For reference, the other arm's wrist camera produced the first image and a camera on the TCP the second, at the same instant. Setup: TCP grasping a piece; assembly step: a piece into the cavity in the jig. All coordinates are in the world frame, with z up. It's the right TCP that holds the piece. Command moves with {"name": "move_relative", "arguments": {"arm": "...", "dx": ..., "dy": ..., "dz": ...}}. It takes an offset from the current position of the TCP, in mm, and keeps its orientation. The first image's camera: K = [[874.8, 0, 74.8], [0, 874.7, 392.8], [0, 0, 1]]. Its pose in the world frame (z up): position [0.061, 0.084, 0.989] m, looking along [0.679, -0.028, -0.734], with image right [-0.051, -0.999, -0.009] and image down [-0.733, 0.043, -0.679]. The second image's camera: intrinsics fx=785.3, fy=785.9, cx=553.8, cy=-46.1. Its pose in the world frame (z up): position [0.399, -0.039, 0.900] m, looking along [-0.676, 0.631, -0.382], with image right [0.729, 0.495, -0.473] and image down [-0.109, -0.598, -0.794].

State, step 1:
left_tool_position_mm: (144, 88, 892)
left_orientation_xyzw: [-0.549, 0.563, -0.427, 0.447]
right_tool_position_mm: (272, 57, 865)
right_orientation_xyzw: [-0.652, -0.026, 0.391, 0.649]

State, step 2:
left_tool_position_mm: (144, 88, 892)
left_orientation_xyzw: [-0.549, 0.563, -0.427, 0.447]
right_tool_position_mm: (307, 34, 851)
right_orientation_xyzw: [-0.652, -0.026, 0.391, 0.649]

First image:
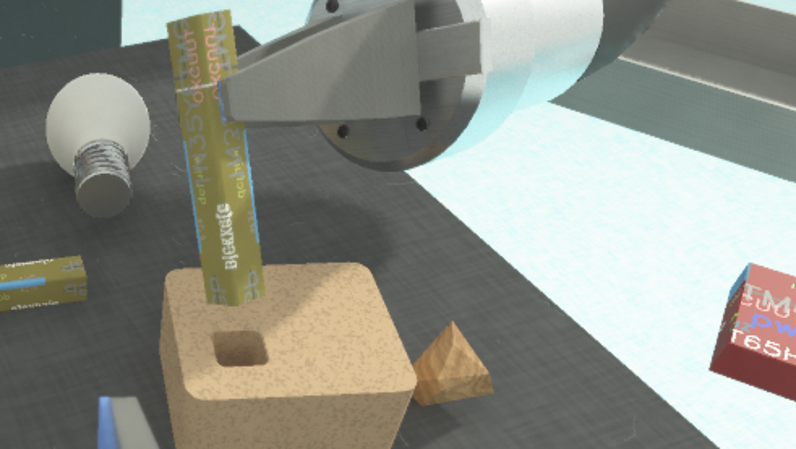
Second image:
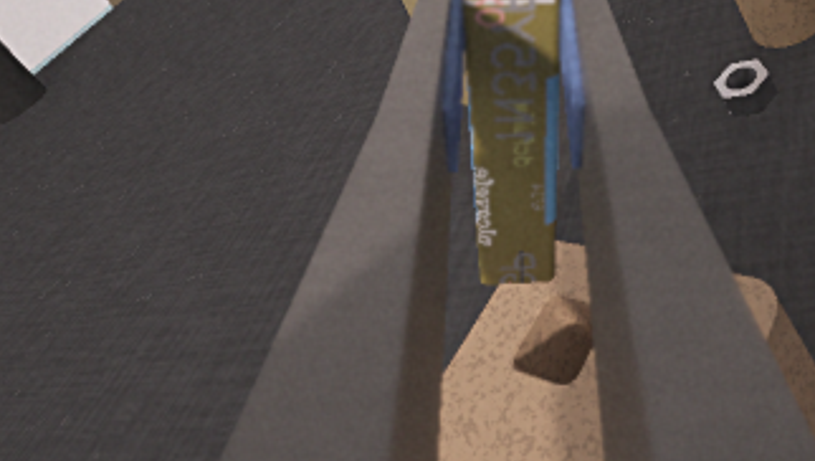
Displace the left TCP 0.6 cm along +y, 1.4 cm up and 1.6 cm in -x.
{"name": "move_relative", "arguments": {"arm": "left", "dx": -16, "dy": 6, "dz": 14}}

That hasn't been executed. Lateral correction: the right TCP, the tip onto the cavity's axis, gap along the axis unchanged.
{"name": "move_relative", "arguments": {"arm": "right", "dx": 0, "dy": -4, "dz": 0}}
